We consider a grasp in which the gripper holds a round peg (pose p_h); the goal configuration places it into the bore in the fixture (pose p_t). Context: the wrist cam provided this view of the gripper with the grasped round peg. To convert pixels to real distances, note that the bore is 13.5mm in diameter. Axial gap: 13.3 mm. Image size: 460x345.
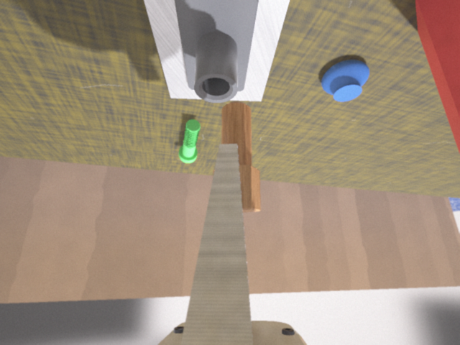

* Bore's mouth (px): [215, 89]
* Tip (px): [236, 106]
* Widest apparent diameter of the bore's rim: 28 px
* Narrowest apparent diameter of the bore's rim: 18 px
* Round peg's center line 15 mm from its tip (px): [236, 138]
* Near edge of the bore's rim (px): [215, 79]
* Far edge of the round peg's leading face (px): [235, 111]
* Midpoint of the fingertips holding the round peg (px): [230, 158]
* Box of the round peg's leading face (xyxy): [225, 101, 247, 111]
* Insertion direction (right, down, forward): [0.00, -0.94, 0.34]
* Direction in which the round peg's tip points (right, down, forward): [0.00, -0.97, 0.22]
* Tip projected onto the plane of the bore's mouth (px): [236, 82]
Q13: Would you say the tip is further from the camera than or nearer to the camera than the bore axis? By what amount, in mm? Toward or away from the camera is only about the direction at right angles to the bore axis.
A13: Nearer, 5.2 mm
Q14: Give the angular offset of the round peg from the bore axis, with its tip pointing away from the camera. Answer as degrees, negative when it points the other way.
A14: -7
